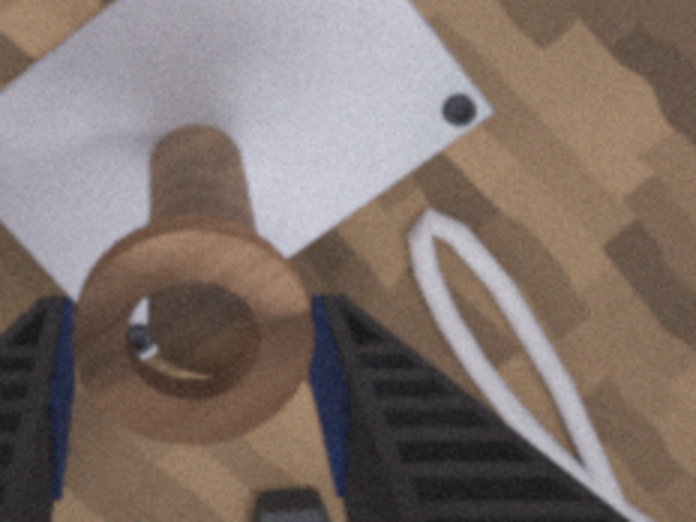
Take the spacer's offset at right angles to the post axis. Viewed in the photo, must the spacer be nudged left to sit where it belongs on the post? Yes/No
No
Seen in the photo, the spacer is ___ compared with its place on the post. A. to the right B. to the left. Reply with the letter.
B
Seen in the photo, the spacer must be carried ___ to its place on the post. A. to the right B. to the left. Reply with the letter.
A
